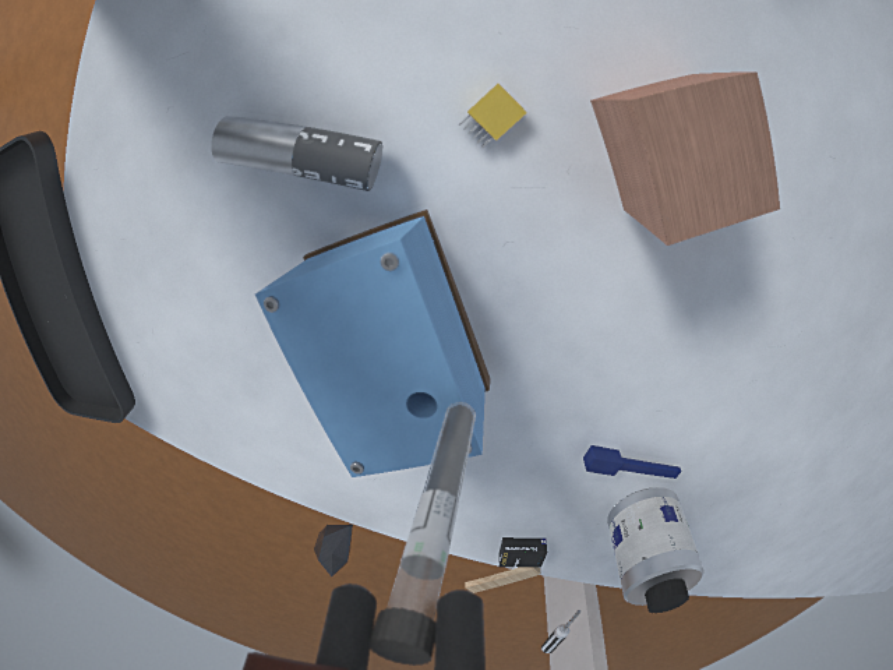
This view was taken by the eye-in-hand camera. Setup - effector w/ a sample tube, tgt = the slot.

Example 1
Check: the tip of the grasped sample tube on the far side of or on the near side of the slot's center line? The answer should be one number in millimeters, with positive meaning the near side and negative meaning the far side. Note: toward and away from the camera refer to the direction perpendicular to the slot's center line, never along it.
2.7
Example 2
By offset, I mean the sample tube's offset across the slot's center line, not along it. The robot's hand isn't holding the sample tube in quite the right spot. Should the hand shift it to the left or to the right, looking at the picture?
It should shift it to the left.
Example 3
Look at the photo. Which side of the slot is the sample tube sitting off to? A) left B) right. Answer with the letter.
B
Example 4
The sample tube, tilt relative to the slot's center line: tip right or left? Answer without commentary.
Right
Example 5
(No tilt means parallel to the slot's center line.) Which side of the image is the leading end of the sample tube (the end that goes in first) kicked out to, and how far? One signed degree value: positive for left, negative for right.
-3.7°
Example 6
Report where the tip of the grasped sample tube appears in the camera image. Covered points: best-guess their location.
[461, 413]
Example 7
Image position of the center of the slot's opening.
[421, 405]
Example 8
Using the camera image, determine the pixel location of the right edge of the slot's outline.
[437, 408]
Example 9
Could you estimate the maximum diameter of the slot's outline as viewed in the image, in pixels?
32 px
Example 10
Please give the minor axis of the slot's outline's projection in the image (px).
26 px
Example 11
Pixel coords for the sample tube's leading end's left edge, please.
[448, 410]
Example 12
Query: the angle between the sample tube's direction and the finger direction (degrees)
8.3 degrees
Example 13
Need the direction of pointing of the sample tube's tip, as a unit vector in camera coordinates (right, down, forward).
[0.16, -0.41, 0.90]
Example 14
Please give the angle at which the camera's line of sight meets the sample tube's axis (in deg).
35.4 degrees
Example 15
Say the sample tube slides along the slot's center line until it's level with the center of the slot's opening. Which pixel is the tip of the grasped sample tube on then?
[461, 407]
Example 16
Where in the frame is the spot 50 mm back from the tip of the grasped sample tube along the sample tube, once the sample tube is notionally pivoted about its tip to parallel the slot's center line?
[447, 521]
